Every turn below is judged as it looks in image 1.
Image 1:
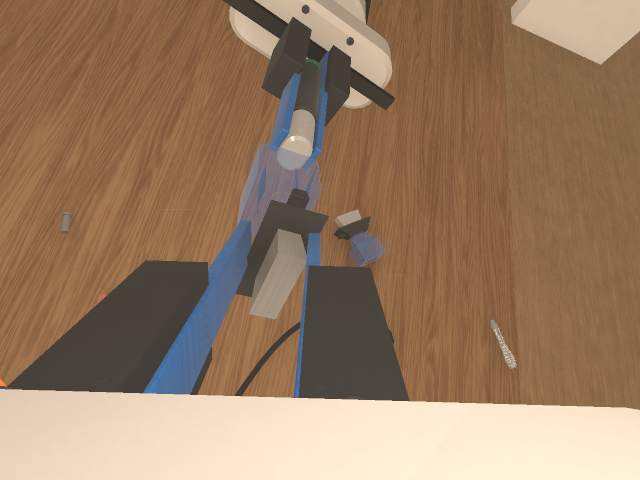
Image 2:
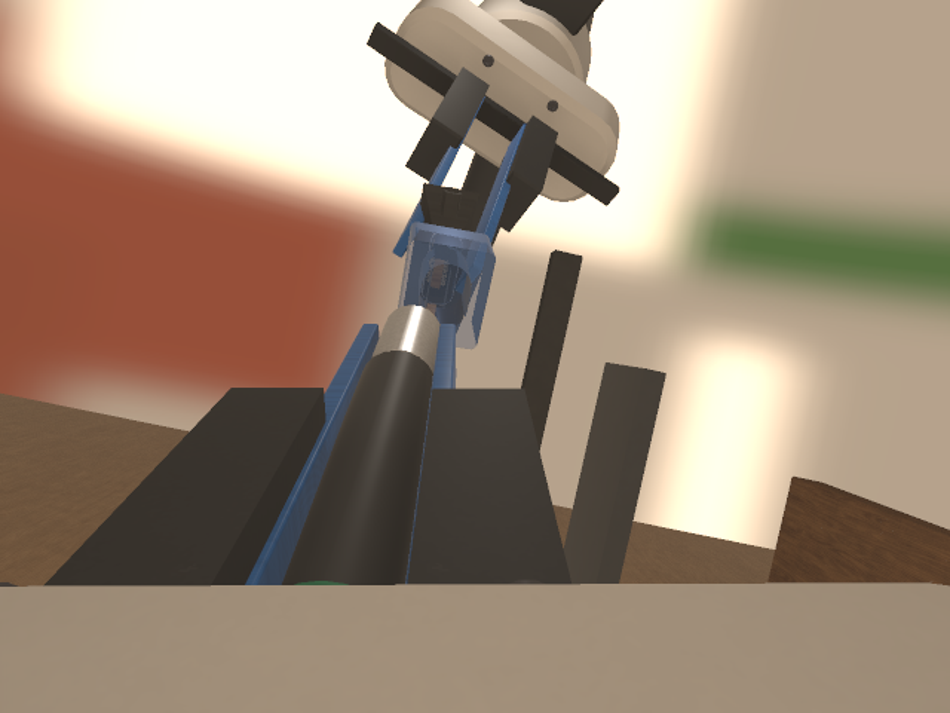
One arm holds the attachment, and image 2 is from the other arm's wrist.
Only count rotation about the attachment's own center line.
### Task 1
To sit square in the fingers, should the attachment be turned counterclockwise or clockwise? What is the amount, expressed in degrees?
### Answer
counterclockwise, 21.0 degrees
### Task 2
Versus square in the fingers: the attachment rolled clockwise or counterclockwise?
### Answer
clockwise
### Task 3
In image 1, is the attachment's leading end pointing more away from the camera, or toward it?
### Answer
away
